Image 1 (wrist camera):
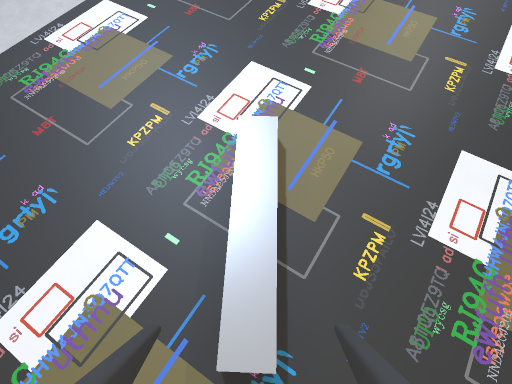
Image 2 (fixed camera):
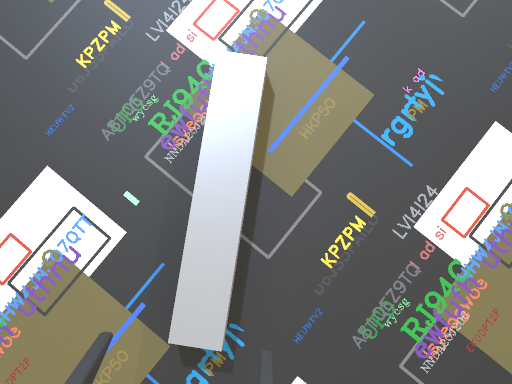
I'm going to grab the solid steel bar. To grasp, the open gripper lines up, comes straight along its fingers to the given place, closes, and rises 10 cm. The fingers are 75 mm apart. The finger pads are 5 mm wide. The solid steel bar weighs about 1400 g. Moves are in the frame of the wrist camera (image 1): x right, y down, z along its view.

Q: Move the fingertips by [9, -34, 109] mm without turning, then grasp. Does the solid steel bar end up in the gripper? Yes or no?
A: Yes

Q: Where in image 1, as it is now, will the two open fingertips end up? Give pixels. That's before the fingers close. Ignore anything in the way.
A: [214, 224] and [310, 223]

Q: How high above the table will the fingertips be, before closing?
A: 11 mm
